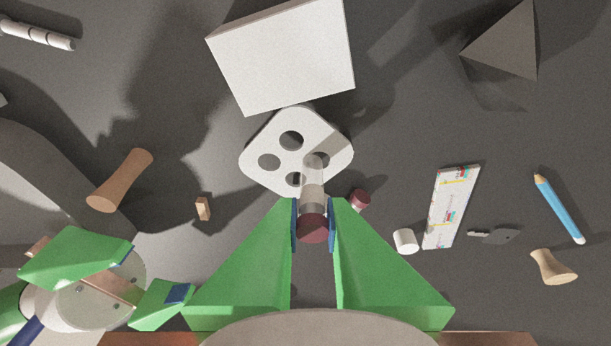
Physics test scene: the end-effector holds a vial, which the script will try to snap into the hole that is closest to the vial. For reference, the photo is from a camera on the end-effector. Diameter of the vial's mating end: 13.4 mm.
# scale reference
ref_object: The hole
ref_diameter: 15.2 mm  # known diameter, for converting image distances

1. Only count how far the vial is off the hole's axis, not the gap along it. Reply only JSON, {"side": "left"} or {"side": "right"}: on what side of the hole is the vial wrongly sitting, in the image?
{"side": "left"}
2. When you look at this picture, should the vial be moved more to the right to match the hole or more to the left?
right
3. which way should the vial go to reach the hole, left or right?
right
